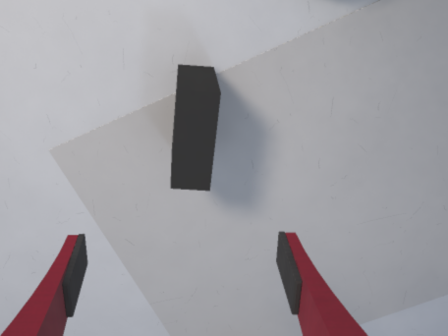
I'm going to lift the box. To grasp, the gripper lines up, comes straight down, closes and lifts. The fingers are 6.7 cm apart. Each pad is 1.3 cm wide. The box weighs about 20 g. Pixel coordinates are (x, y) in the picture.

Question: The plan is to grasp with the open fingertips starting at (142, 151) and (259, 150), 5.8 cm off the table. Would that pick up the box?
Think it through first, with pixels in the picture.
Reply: Way in: clear.
Between the pads: nothing. They close 0.6 cm short of it.
Answer: No.
